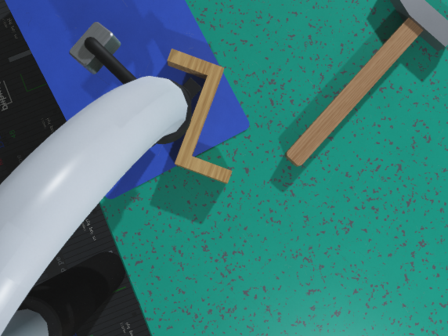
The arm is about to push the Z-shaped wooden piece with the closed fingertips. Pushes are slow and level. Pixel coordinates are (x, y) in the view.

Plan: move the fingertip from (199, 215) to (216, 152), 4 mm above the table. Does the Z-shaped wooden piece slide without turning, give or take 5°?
No.
